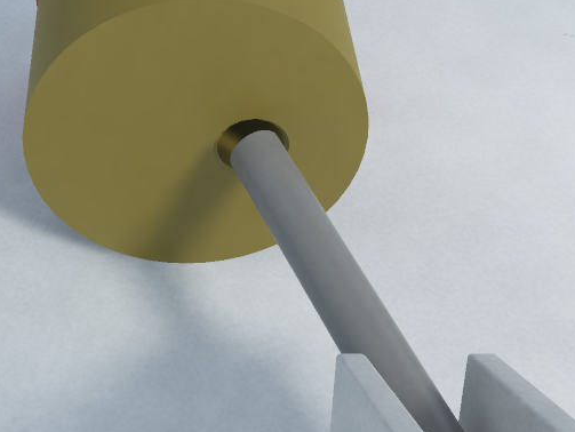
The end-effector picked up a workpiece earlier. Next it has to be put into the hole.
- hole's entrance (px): (250, 148)
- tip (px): (254, 150)
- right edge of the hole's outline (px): (284, 144)
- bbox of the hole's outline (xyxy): [217, 122, 284, 173]
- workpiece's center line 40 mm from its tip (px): (381, 360)
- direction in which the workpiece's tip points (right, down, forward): [-0.35, -0.81, 0.48]
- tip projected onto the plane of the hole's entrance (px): (252, 134)
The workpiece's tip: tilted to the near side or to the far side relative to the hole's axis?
near side
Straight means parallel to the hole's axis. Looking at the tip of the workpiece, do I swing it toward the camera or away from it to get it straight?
Away
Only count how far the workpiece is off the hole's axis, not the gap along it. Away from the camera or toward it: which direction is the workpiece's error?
Toward the camera.
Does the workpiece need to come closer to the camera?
No.
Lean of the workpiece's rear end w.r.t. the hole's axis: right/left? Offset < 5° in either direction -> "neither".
right
